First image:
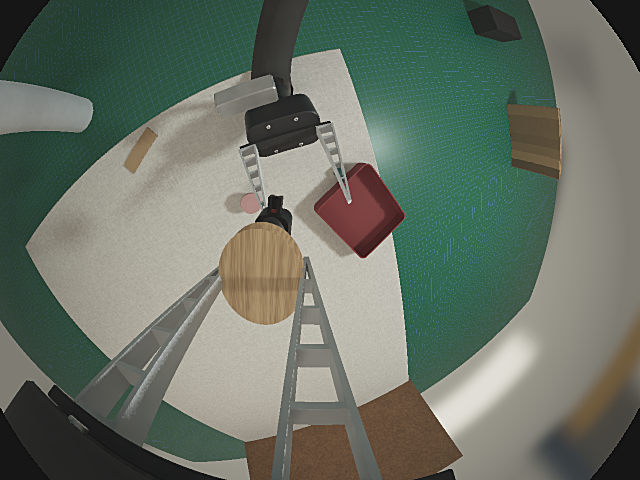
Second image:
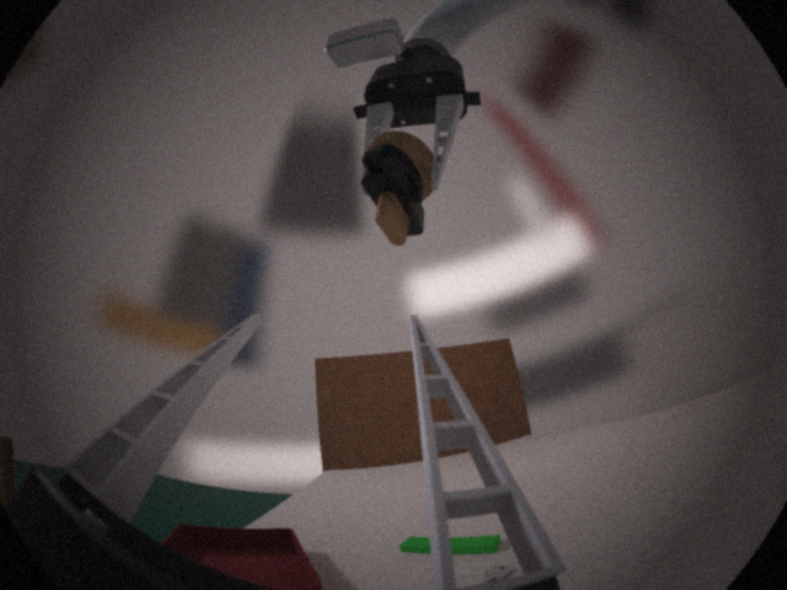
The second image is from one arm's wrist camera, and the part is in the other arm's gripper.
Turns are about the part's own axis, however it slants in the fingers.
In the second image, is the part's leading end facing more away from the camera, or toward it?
Toward
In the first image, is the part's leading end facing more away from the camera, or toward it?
Away
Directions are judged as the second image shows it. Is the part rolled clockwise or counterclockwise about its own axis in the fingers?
Counterclockwise
